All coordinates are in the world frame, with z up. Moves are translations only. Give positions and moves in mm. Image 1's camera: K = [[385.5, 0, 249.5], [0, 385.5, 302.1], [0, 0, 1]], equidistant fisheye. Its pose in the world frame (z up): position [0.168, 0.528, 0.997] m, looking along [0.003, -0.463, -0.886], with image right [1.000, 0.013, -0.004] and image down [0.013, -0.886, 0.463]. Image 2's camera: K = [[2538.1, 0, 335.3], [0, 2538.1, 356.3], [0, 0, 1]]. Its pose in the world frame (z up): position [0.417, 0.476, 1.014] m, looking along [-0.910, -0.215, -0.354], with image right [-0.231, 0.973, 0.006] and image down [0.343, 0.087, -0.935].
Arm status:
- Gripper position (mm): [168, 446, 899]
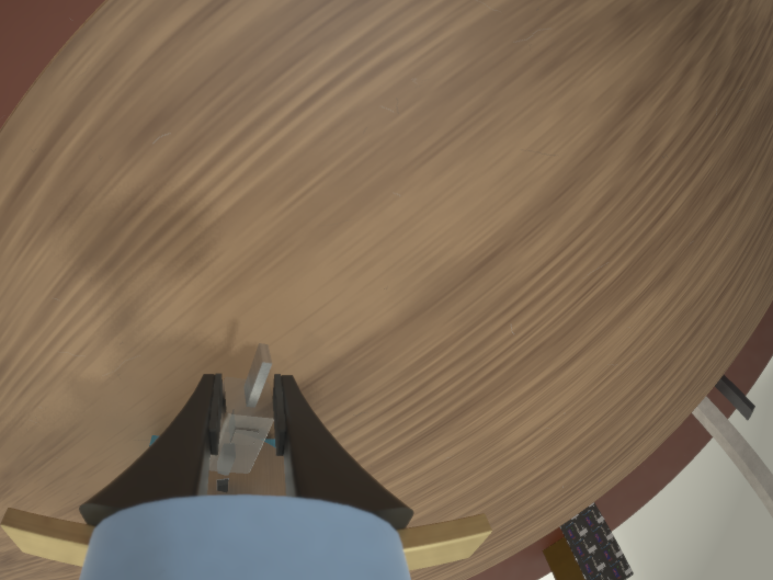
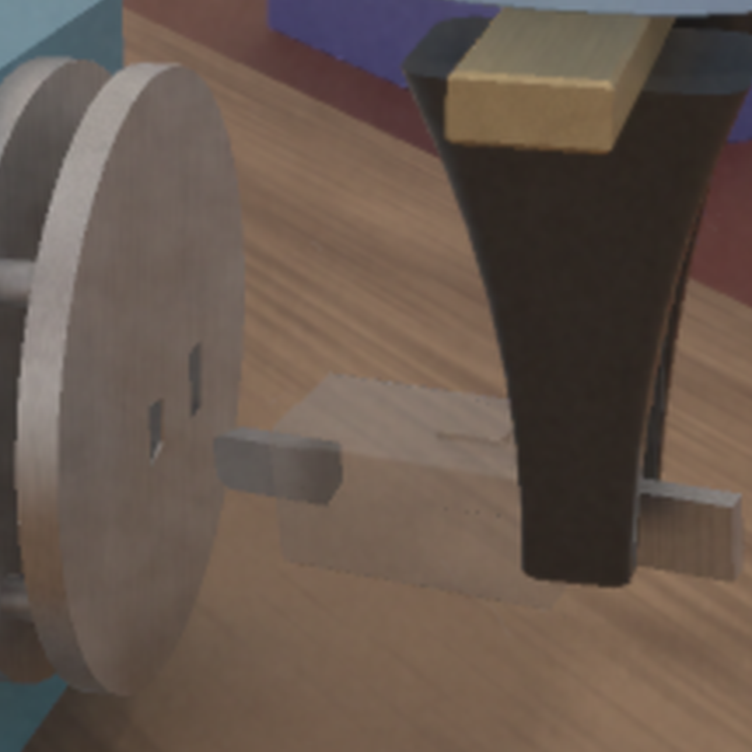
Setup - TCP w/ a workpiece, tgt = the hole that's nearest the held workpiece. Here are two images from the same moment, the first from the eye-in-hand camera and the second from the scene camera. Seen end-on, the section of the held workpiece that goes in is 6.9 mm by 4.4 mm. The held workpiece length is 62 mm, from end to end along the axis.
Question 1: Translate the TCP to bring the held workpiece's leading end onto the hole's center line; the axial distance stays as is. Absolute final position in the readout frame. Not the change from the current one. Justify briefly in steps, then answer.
Now at [168, 446, 899]
Move by [0, 0, 2]
x: 168 + 0 = 168
y: 446 + 0 = 446
z: 899 + 2 = 901
Answer: [168, 446, 901]
